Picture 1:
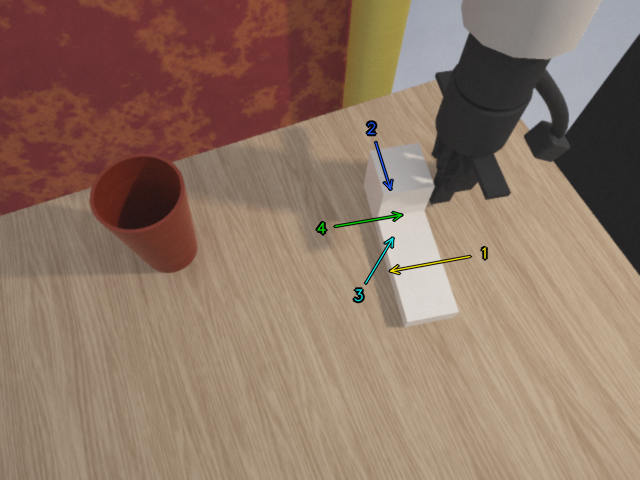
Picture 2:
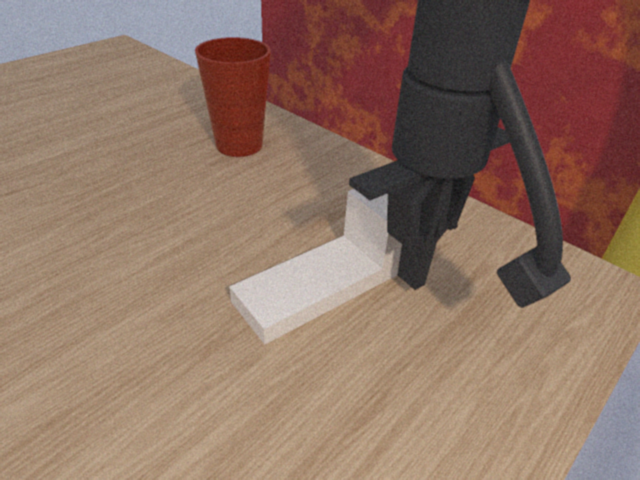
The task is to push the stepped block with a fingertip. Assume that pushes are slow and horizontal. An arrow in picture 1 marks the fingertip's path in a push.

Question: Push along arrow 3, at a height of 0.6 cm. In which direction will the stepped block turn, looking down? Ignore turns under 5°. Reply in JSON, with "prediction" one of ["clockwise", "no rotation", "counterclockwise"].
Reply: {"prediction": "counterclockwise"}

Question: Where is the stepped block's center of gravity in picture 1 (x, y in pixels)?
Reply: (403, 215)
